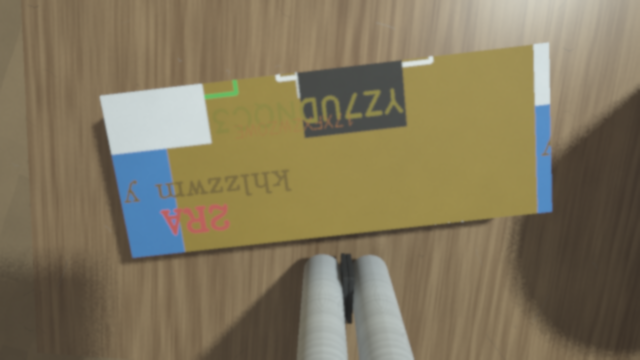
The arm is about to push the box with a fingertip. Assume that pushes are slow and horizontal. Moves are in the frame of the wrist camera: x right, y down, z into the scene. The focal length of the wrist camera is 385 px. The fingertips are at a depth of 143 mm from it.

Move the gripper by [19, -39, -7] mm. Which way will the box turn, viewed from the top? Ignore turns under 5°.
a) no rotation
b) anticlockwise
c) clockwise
b
